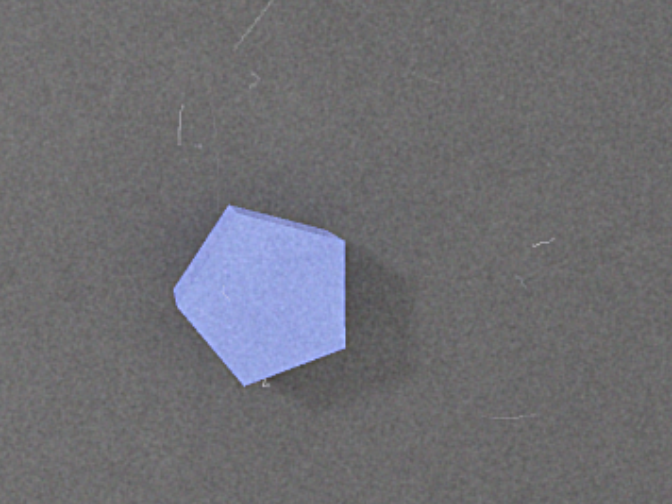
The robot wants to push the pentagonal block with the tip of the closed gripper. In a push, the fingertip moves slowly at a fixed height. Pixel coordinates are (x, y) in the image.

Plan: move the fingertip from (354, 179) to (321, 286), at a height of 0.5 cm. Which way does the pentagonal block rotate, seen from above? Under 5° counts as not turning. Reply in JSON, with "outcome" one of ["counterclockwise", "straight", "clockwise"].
{"outcome": "clockwise"}
